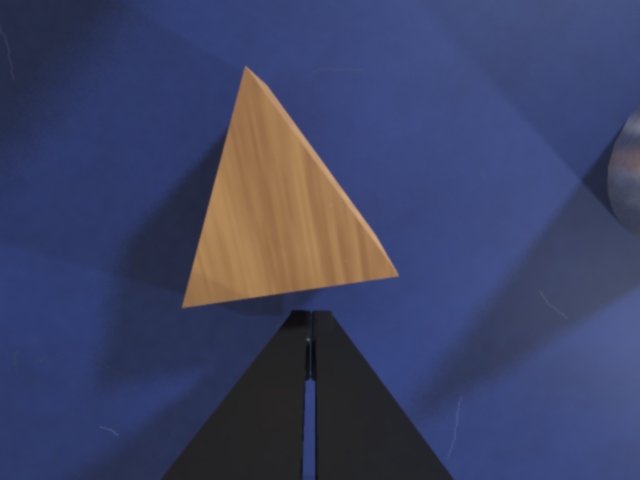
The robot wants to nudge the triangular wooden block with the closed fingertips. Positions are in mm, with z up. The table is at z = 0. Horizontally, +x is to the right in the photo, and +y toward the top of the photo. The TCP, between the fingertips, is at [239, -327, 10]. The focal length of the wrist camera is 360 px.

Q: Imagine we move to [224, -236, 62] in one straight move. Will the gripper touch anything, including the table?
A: Yes
